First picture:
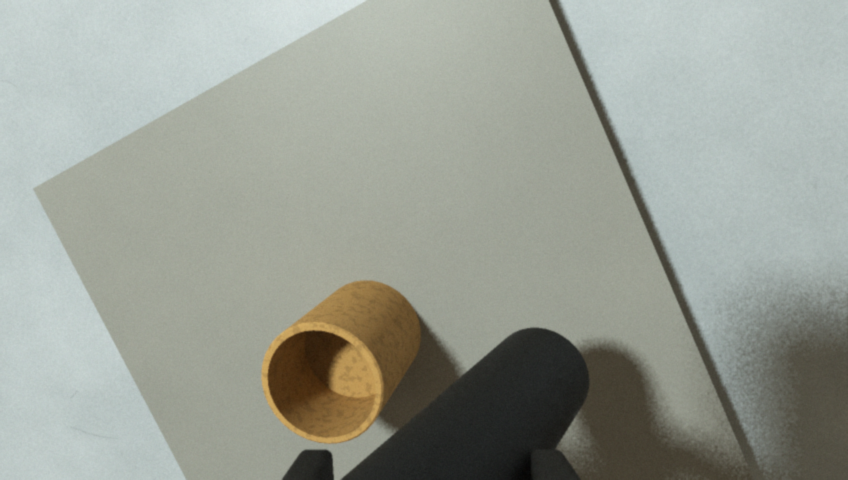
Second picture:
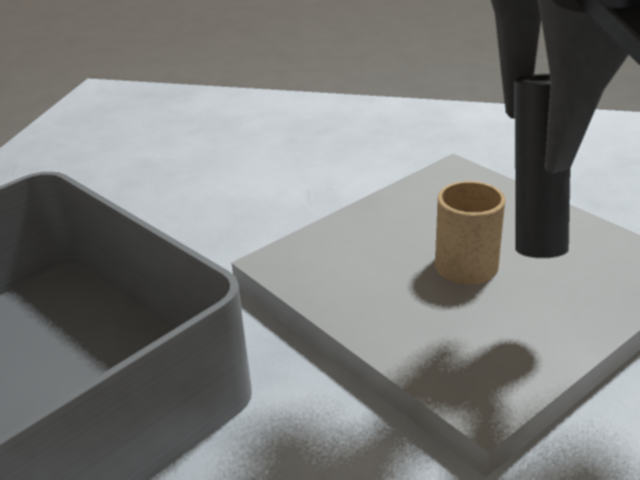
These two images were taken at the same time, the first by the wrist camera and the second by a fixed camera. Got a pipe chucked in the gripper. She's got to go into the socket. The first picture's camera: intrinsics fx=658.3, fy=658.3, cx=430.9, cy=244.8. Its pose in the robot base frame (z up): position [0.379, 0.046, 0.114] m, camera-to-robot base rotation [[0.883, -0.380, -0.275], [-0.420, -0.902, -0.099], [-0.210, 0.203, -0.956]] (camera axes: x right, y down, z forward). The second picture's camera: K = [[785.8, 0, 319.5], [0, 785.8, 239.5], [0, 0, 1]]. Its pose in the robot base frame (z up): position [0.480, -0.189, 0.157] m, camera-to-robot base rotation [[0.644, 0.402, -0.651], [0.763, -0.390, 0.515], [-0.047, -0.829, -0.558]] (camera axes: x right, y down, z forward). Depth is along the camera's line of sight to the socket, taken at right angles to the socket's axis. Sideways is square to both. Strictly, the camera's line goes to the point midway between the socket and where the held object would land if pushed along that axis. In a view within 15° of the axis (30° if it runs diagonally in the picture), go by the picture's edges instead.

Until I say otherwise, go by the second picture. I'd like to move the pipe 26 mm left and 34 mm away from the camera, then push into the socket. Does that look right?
Not yet. Swing the pipe's tail end 6° right and 13° toward the camera, pivoting on its tip. Then make that move, and guide it straight in.
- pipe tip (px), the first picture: (539, 375)
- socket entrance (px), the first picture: (320, 384)
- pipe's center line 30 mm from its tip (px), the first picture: (476, 449)
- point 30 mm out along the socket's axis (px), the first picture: (248, 463)
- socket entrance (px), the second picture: (471, 197)
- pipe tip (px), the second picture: (541, 248)
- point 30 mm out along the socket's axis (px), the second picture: (476, 126)
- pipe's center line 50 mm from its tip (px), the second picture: (543, 102)
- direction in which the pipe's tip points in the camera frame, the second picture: [0.09, 0.94, 0.34]
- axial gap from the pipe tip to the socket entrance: 2 mm
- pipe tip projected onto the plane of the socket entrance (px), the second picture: (541, 254)
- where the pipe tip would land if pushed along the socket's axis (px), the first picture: (540, 370)
